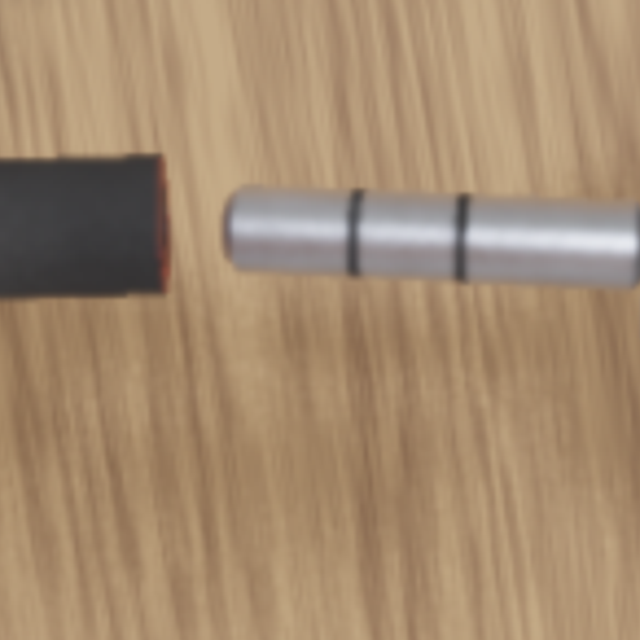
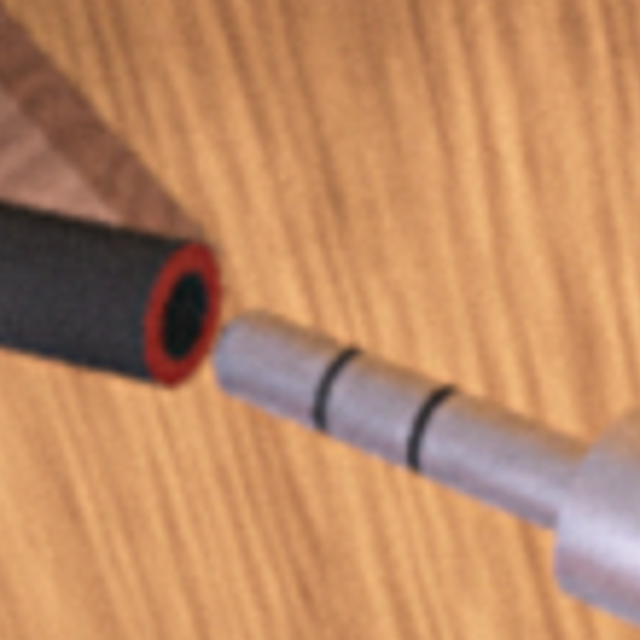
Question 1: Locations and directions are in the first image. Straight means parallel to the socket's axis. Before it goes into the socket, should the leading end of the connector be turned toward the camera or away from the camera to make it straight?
toward

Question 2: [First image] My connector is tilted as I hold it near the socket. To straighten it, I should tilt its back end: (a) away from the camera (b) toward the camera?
a

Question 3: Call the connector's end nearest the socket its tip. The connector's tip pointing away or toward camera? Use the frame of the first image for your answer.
away

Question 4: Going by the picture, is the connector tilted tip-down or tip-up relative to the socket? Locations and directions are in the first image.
tip-up

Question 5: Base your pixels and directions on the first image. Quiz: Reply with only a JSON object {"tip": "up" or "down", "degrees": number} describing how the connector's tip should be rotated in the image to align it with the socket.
{"tip": "down", "degrees": 4}

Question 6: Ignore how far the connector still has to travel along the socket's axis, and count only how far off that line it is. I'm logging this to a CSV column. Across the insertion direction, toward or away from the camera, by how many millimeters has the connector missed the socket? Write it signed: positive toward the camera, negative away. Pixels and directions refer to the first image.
2
